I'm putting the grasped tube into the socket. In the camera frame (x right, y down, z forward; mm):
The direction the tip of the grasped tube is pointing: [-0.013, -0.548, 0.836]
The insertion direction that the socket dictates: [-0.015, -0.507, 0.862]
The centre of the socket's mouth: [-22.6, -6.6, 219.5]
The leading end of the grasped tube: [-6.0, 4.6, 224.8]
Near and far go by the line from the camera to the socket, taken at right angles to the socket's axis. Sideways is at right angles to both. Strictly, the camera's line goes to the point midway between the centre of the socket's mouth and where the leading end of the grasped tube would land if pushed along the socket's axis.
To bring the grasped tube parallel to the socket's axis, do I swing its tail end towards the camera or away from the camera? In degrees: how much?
Towards, 2.8°
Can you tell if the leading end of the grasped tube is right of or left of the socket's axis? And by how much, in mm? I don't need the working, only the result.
Right, 18 mm
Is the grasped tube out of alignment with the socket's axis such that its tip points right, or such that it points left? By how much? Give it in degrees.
Left, 0.2°
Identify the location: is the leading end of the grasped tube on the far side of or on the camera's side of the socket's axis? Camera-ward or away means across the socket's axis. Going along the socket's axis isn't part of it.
Far side
